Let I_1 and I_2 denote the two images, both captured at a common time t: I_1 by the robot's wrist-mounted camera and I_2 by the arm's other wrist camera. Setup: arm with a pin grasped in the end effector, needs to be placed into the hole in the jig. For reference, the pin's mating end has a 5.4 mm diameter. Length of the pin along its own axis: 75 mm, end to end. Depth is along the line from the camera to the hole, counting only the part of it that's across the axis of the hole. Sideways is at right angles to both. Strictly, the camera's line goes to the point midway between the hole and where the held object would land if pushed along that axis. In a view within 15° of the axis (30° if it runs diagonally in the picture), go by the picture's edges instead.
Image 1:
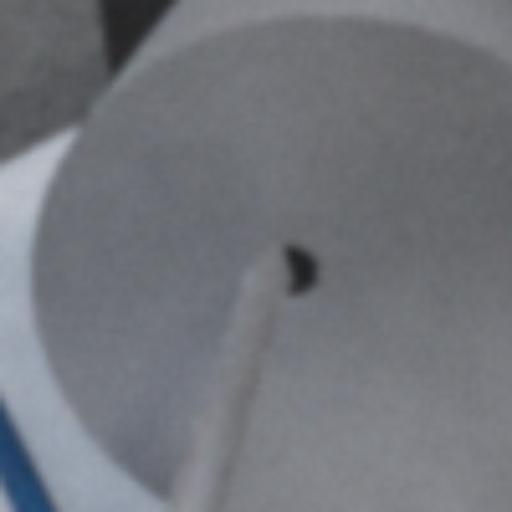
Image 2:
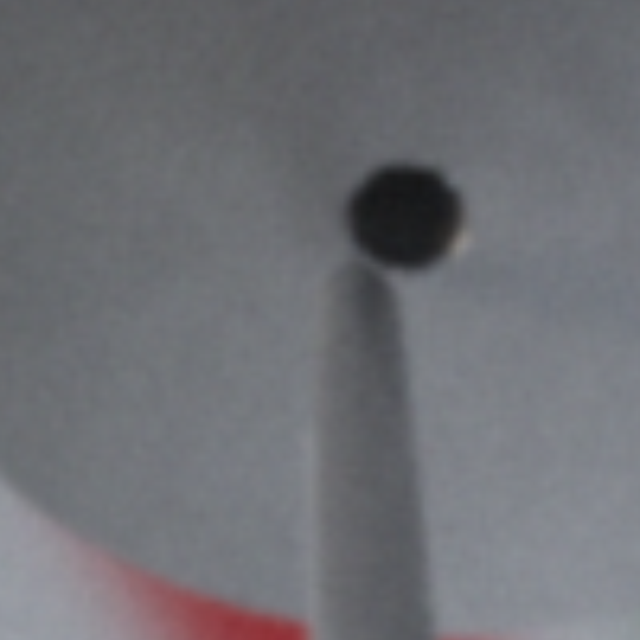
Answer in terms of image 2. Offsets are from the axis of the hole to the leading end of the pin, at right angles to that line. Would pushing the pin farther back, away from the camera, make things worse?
Yes

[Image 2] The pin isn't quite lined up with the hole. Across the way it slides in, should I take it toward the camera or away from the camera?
toward

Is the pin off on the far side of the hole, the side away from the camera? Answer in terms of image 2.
Yes

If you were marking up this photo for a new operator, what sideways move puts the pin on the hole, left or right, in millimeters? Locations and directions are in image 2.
Right, 3.7 mm

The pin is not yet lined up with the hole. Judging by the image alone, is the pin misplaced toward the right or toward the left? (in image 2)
Toward the left
